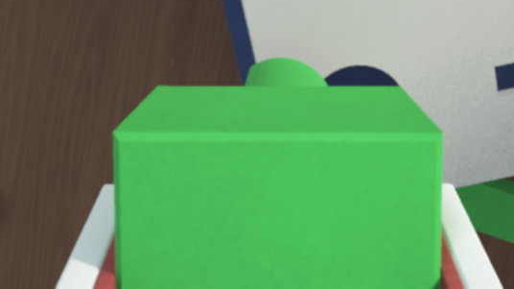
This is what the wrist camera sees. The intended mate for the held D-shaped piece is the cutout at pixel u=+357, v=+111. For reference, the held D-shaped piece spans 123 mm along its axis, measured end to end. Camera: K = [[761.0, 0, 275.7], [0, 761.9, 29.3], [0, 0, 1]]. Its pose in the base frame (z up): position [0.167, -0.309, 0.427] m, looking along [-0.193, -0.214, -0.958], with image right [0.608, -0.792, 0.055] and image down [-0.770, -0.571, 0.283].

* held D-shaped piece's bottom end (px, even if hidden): (280, 109)
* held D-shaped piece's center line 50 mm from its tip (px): (279, 153)
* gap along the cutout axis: 14.2 mm
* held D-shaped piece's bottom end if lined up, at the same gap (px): (364, 130)
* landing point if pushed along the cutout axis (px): (277, 92)
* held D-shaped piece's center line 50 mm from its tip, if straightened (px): (293, 192)

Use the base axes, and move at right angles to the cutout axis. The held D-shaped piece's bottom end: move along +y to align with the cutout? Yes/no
no

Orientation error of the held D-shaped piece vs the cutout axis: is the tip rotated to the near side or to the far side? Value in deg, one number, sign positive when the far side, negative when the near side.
12

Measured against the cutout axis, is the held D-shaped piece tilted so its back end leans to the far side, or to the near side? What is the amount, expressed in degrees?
near side, 12°

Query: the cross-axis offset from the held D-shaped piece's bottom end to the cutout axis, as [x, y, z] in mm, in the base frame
[9.6, -24.3, 0.0]

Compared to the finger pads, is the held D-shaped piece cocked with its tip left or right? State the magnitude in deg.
right, 1°

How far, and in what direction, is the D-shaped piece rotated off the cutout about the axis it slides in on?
12 degrees clockwise

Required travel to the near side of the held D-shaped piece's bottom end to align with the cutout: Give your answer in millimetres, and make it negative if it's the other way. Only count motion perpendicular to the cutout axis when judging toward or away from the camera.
-13.7

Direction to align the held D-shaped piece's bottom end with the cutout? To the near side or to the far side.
far side

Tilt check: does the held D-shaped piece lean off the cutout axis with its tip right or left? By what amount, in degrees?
0°

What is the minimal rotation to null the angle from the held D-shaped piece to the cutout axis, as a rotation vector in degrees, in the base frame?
[10, -7, 0]
